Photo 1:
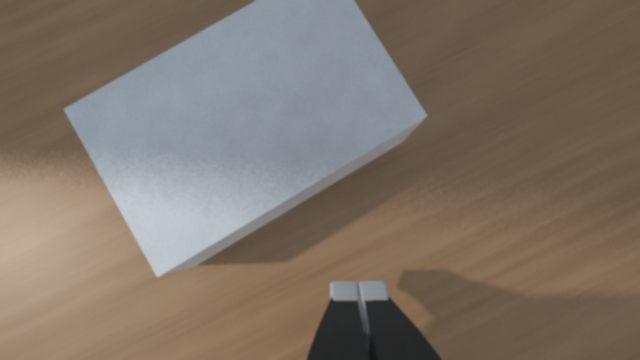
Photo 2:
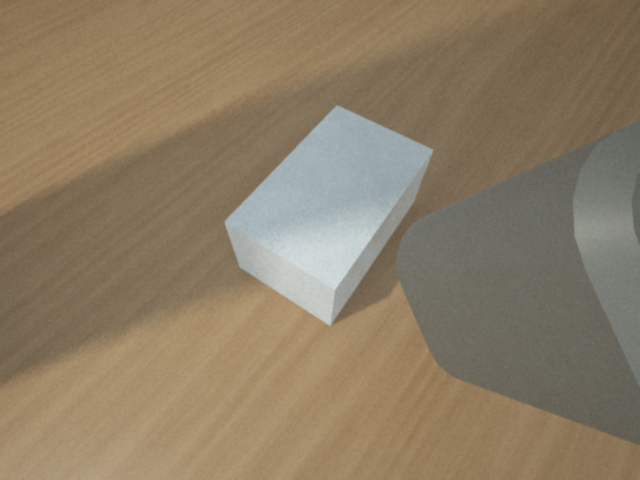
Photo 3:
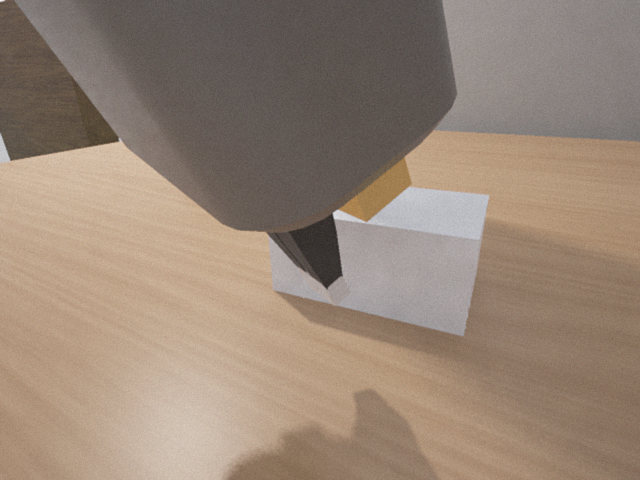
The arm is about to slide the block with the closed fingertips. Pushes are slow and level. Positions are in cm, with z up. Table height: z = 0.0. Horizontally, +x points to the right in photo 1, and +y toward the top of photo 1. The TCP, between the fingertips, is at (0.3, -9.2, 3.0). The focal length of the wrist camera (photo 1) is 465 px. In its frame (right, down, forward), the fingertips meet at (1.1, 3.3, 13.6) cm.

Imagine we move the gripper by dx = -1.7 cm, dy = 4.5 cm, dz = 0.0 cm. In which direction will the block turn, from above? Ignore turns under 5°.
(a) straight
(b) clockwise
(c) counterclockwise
c

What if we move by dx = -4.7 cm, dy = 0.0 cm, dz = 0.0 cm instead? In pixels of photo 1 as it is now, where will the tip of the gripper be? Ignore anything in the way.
(196, 291)
